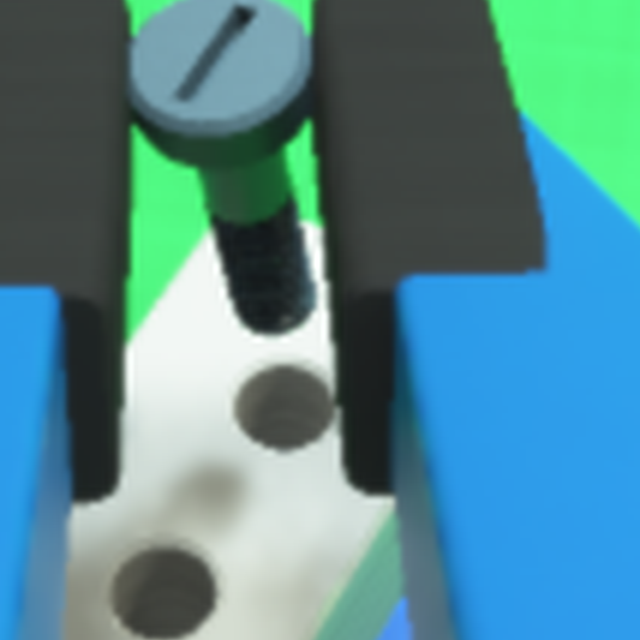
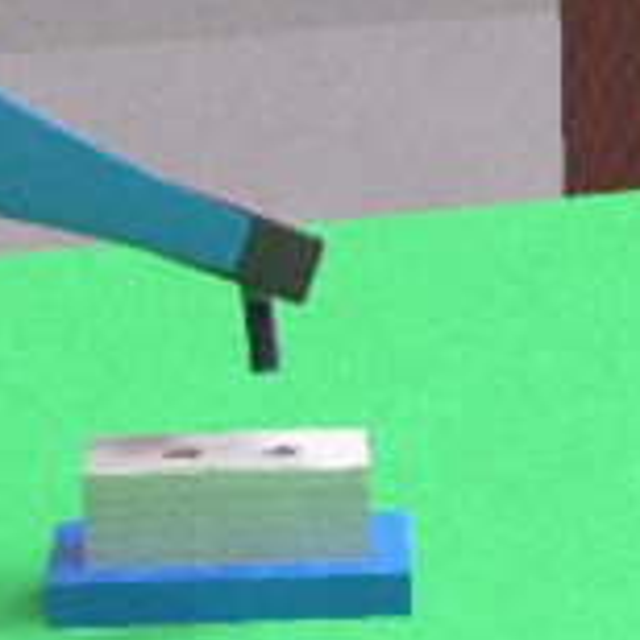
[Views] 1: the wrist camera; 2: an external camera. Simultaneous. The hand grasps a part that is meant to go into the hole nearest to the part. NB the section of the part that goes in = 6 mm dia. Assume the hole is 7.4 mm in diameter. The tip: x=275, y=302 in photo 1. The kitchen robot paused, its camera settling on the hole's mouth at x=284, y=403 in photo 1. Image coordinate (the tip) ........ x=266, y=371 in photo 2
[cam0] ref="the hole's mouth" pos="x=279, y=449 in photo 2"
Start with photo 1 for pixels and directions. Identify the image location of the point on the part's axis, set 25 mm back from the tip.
x=218, y=66

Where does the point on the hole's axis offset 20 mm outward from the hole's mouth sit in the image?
x=285, y=237

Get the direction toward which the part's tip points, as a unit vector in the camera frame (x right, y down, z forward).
[0.13, 0.59, 0.80]

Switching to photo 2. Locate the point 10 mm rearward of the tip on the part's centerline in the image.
x=259, y=315

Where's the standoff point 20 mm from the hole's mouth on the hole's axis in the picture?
x=274, y=342

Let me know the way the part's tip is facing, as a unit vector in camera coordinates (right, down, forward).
[0.08, 0.96, 0.26]

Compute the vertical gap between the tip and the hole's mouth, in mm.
14.7 mm

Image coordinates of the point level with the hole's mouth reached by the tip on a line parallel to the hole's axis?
x=269, y=450

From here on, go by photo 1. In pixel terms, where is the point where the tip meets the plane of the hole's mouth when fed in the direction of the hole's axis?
x=275, y=421

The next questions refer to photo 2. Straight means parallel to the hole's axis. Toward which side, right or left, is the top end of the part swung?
left

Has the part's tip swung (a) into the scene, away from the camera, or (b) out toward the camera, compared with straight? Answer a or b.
b

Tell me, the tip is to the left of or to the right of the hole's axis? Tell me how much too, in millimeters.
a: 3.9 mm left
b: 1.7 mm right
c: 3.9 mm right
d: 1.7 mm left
d

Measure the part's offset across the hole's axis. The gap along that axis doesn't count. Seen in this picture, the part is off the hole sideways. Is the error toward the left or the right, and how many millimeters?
Toward the left, 1.7 mm
